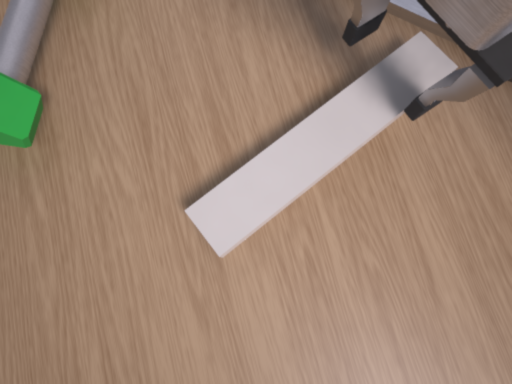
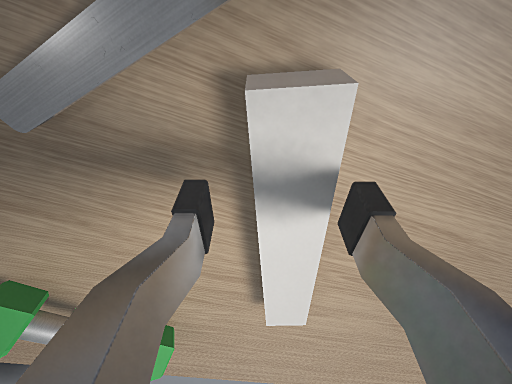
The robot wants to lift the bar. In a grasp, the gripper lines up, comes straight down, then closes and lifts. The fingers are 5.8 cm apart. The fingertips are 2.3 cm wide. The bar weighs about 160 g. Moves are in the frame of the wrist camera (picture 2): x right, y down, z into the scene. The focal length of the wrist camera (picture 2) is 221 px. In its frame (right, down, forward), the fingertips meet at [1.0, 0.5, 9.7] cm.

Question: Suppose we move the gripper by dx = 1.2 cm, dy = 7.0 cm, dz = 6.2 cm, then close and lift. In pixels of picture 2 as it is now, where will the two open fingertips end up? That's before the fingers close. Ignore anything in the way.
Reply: [245, 296] and [325, 297]

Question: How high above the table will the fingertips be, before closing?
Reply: 2.8 cm

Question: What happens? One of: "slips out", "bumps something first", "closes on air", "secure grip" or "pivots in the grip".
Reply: closes on air

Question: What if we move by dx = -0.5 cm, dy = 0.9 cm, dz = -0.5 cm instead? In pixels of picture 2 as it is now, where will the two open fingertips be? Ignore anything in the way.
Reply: [196, 224] and [335, 226]

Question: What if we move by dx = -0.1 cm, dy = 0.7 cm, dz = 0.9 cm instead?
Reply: [214, 215] and [334, 217]
